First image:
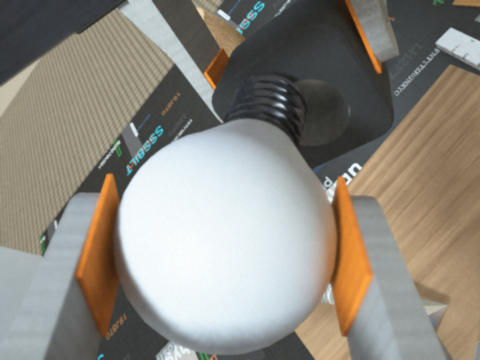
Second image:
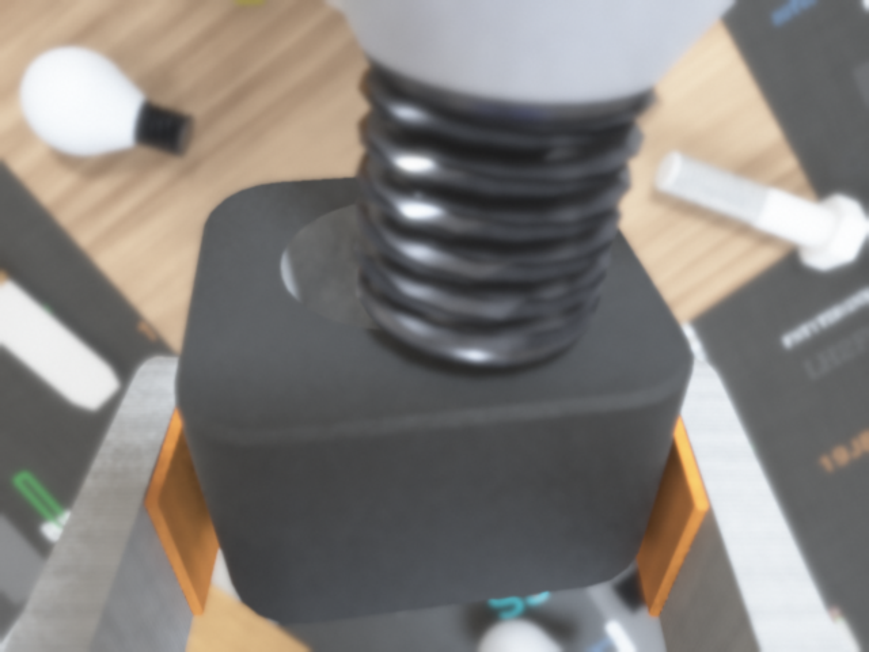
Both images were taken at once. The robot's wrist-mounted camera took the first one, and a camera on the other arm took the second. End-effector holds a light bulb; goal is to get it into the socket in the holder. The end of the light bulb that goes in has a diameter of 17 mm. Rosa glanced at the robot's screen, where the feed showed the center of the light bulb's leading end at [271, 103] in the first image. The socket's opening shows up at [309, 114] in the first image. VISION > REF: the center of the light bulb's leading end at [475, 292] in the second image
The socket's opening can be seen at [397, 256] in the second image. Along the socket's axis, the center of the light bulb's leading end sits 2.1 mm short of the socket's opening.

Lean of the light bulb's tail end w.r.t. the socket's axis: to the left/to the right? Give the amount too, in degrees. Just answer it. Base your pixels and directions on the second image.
right, 5°

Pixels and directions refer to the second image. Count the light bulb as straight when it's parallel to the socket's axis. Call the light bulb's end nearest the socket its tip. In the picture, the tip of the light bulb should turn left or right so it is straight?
right
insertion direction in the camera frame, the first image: [0.19, -0.67, 0.72]
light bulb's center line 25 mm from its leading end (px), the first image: [245, 181]
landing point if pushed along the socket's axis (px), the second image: [474, 316]
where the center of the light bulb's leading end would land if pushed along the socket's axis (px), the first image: [272, 98]
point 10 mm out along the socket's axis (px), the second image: [393, 138]

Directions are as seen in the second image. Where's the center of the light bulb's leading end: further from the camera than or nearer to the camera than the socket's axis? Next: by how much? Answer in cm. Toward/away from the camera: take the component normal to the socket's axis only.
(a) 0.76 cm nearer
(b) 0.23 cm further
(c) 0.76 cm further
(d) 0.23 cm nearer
a

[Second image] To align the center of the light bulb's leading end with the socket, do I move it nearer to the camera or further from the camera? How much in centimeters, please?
further, 0.76 cm
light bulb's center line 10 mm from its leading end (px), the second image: [494, 159]
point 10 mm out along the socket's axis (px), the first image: [306, 140]

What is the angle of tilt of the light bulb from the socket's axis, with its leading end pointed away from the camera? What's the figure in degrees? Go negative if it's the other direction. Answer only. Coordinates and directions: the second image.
-1

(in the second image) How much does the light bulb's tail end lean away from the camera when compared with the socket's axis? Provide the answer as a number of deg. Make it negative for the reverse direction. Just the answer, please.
1

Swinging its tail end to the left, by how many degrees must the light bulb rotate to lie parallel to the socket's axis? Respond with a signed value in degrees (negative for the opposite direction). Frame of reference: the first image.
-3
